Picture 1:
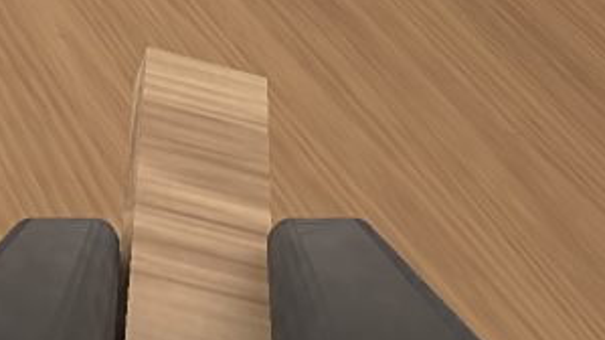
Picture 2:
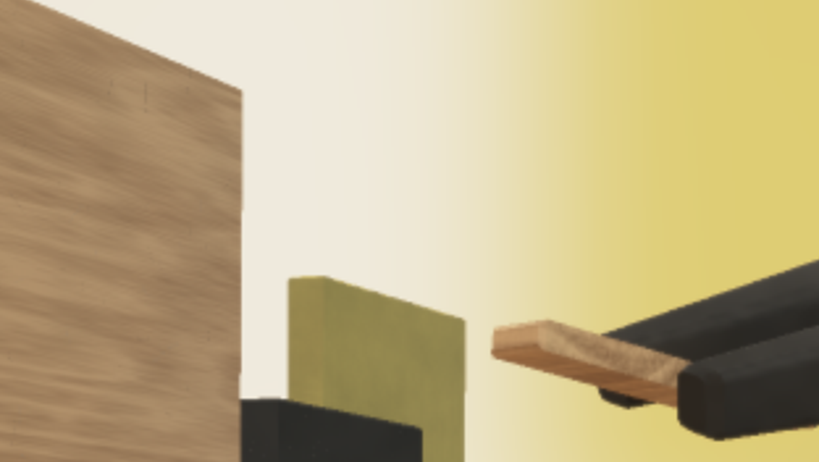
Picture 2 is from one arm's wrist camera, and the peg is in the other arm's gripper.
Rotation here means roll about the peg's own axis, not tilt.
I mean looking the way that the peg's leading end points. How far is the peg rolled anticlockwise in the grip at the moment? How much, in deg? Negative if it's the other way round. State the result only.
-17

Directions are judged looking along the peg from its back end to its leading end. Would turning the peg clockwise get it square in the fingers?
no
